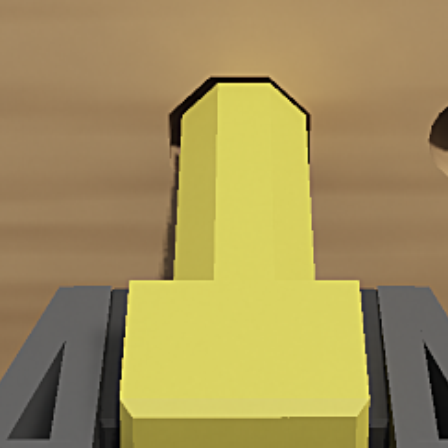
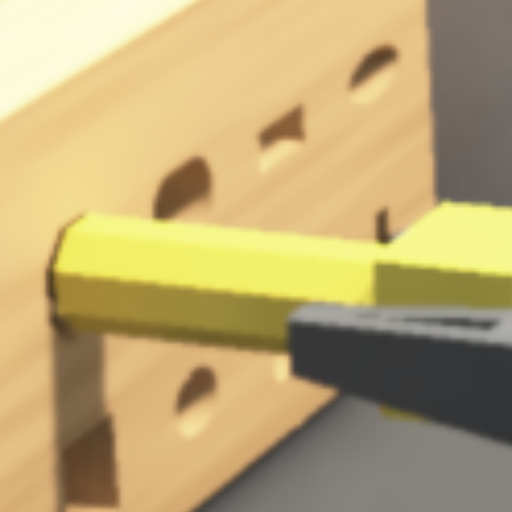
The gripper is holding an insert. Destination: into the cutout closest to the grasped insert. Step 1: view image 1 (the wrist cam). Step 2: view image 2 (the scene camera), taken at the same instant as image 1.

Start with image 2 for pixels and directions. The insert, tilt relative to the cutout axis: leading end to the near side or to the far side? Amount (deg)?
0°
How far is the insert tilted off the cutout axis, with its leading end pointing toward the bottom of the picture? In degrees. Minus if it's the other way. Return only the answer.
0
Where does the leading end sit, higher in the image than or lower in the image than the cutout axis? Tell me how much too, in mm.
0.7 mm higher
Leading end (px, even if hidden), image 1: (243, 135)
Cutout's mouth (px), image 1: (239, 140)
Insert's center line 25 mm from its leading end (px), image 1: (244, 263)
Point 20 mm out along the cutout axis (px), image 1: (239, 239)
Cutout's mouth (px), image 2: (75, 279)
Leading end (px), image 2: (78, 273)
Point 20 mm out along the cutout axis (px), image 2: (228, 295)
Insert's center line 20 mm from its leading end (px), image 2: (230, 290)
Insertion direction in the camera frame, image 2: [-0.88, -0.11, 0.46]
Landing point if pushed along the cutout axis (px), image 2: (77, 273)
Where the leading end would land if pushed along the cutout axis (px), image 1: (243, 135)
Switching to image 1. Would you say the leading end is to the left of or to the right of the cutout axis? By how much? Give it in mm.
0.4 mm right
